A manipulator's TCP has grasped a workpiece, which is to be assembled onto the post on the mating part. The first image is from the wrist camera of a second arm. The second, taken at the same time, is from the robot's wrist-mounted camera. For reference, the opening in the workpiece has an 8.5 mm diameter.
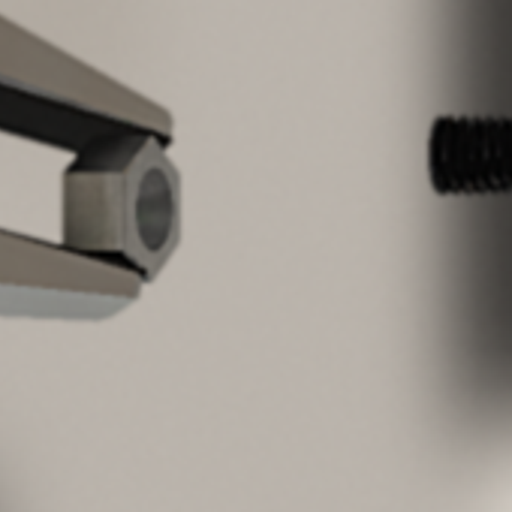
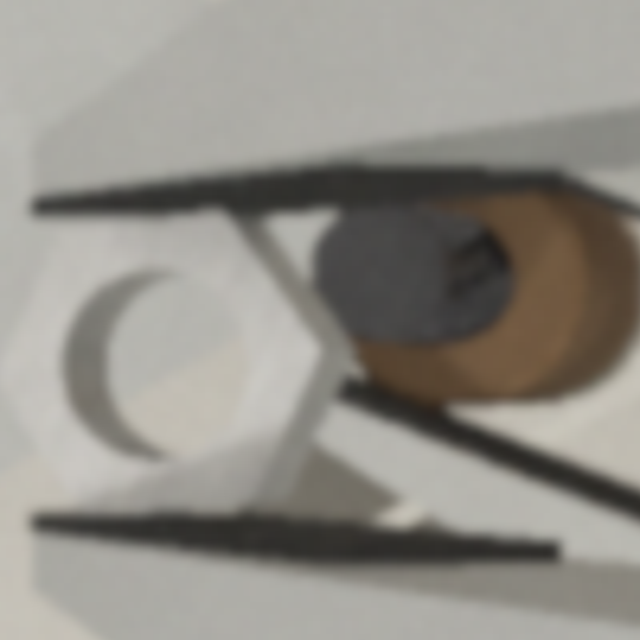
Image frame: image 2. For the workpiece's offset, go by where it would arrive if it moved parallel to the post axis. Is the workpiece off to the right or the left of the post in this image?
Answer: The left

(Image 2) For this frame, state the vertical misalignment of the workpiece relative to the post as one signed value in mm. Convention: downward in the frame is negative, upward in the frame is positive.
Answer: -5.1 mm

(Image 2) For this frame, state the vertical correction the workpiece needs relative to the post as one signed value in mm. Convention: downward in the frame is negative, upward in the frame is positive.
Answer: +5.1 mm
